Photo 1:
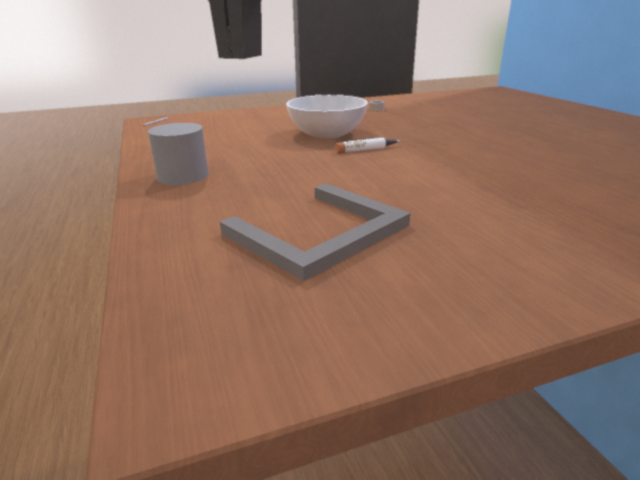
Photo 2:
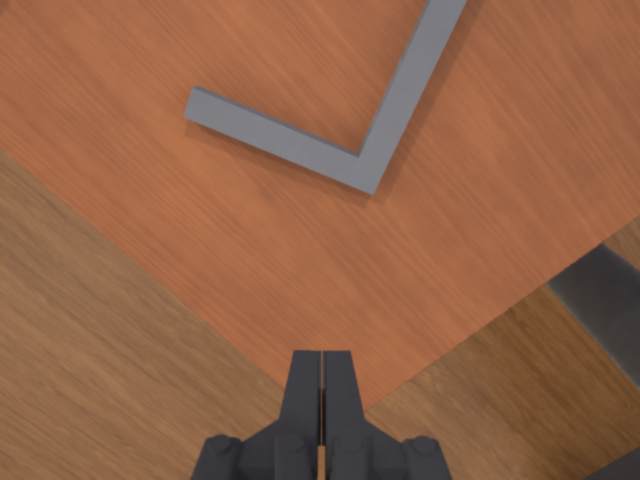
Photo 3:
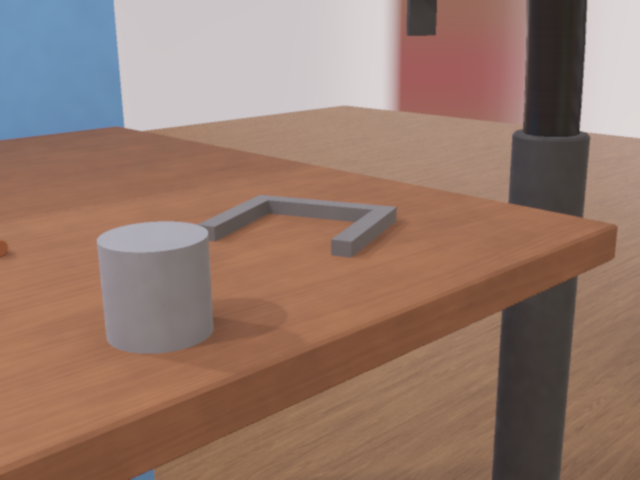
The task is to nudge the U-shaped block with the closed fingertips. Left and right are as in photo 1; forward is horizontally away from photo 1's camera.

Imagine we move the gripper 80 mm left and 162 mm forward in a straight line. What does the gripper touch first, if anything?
Nothing
